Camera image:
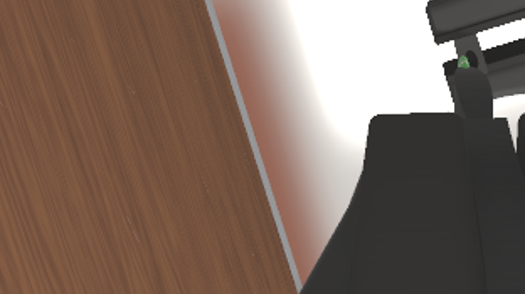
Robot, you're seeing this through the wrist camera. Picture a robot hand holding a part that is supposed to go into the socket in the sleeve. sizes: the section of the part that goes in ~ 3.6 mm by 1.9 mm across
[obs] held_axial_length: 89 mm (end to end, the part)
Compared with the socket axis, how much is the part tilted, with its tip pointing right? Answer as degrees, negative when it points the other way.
0
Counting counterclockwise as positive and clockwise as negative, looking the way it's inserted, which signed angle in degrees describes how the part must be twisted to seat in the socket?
16°
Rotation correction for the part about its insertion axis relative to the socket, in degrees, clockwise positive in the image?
-16
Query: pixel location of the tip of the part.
(463, 65)
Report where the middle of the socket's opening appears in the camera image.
(471, 60)
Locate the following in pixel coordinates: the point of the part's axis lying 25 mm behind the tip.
(472, 102)
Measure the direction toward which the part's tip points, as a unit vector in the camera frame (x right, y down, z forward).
[-0.01, -0.32, 0.95]
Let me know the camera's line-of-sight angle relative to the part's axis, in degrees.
13
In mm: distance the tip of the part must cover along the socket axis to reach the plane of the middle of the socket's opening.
Unclear from nearly end-on: about 0 to 11 mm. A look from the side would help.
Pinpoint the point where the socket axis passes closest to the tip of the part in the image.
(473, 67)
